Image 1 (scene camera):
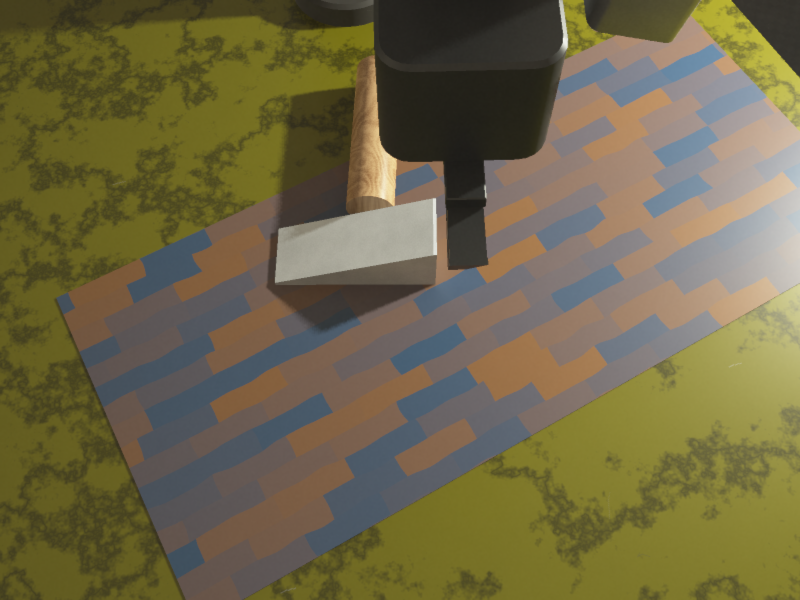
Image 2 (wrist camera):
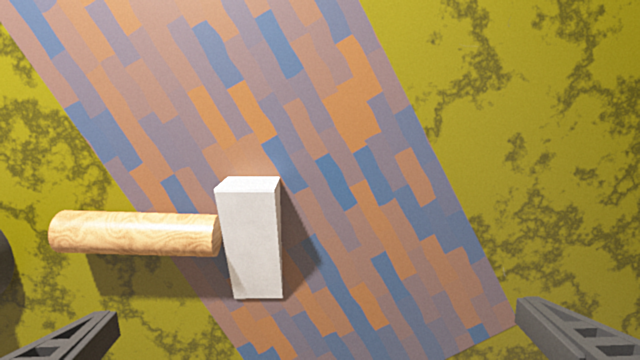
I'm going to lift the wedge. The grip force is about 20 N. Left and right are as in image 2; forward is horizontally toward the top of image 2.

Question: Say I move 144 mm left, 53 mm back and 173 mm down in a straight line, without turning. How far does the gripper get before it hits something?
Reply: About 213 mm
